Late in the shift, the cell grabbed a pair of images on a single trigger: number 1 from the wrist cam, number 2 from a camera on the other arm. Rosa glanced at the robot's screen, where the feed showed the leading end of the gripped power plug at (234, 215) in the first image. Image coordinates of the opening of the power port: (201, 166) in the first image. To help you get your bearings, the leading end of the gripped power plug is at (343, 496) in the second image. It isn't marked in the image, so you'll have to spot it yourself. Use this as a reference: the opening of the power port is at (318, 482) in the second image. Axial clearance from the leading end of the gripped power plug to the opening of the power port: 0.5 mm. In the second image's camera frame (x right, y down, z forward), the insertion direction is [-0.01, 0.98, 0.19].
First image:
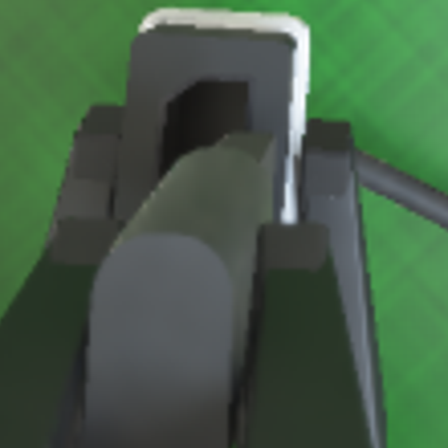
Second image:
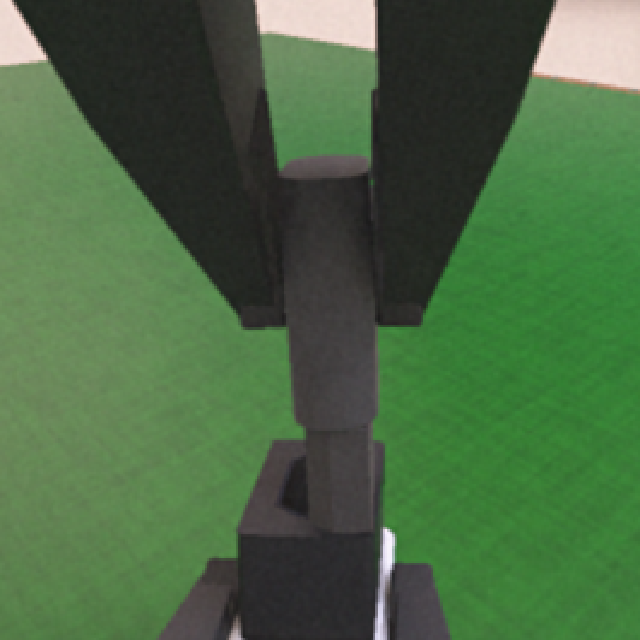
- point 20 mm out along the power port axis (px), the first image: (179, 202)
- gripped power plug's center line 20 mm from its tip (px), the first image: (208, 269)
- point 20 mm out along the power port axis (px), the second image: (316, 349)
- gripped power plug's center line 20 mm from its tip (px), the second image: (336, 361)
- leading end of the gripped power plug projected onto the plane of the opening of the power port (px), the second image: (343, 500)
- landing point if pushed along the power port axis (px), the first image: (235, 214)
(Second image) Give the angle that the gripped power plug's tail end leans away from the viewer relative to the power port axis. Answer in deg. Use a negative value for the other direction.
-2
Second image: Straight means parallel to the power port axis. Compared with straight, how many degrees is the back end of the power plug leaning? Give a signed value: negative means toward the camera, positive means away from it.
-2°
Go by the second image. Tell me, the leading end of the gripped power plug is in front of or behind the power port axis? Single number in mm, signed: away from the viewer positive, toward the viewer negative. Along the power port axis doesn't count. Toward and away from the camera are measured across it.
-5.2
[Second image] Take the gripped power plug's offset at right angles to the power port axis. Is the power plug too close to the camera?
Yes.
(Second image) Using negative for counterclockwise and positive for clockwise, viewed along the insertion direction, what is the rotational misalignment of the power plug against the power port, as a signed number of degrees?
-3°
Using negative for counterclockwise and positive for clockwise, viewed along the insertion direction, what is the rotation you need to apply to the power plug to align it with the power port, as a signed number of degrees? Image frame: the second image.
+3°
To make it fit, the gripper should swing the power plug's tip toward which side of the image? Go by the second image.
Left
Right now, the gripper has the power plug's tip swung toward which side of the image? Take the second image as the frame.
Right
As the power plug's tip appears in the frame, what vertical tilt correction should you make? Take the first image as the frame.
Tip tilted down
